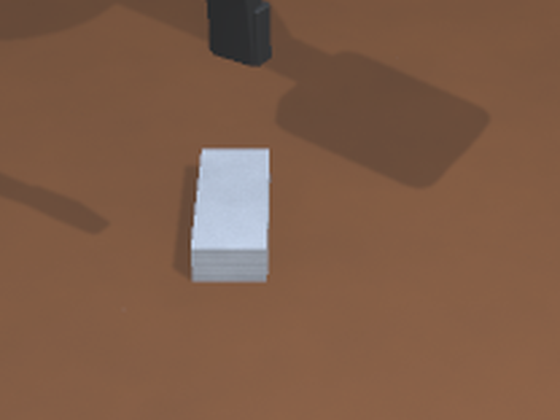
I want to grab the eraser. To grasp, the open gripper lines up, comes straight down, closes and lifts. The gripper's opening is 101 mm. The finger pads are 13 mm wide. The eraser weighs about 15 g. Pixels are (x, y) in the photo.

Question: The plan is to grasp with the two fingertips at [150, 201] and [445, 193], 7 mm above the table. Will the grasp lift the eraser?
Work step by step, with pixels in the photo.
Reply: Way in: clear.
The fingers overlap it by 6 mm from their tips.
Width at the pads: 23 mm
Once gripped, the pads press on it head-on.
Weight: about 15 g
Center of mass: [232, 212], 7 mm horizontally from the middle of where it's gripped
The pads can hold that.
Answer: Yes.
